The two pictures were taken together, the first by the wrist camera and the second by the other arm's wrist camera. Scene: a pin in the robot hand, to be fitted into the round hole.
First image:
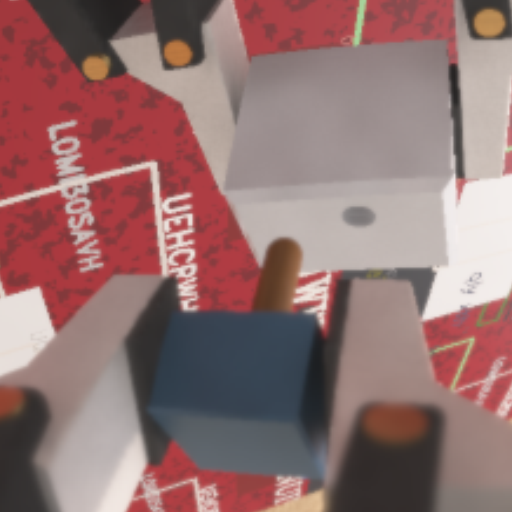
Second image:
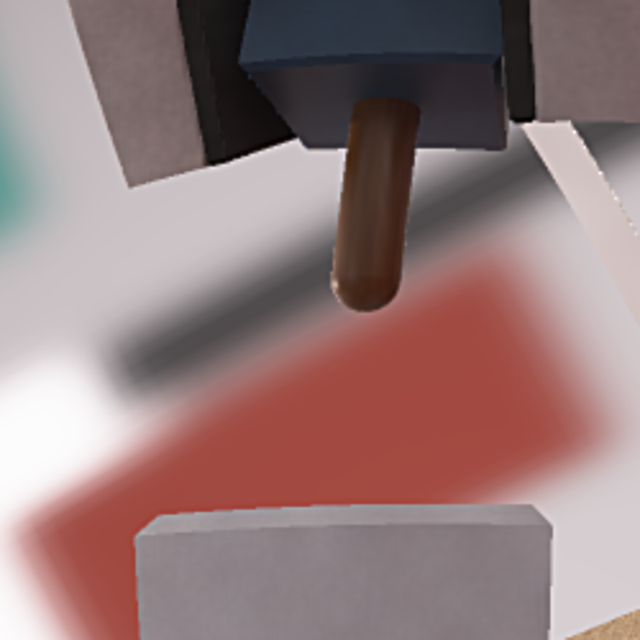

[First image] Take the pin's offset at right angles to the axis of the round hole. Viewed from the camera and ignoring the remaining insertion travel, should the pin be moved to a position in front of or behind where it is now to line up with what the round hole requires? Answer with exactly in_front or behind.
behind
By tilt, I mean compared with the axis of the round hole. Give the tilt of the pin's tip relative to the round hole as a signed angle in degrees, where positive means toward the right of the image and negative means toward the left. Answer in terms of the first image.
+5°
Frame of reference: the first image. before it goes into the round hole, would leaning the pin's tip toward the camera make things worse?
no
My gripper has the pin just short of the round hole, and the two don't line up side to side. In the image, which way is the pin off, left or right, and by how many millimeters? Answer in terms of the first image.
Left, 9.6 mm
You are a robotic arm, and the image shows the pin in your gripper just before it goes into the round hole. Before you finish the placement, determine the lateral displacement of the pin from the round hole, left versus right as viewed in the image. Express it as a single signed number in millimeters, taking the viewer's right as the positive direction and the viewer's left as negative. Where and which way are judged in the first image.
-9.6 mm
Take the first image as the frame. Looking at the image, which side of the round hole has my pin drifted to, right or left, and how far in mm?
Left, 9.6 mm
